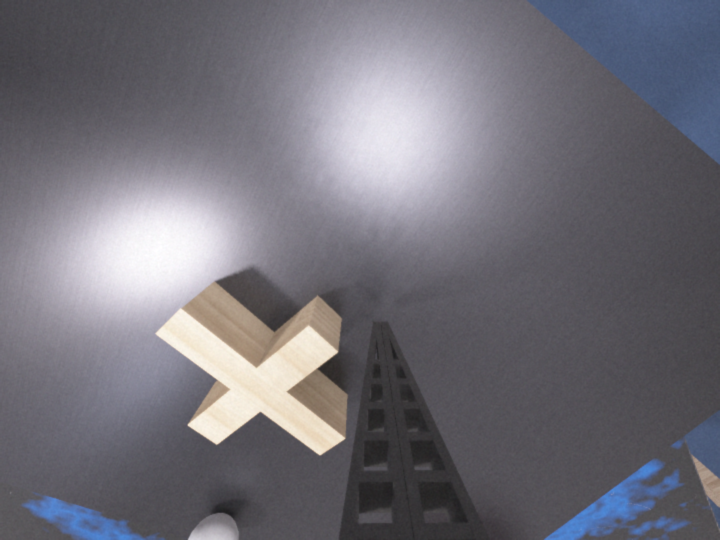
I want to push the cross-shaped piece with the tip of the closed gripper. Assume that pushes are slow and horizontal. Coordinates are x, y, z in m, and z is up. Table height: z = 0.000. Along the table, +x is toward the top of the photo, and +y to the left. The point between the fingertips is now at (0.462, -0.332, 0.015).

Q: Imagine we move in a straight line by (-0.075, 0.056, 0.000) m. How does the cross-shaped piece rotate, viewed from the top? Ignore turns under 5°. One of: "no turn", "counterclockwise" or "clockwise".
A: clockwise
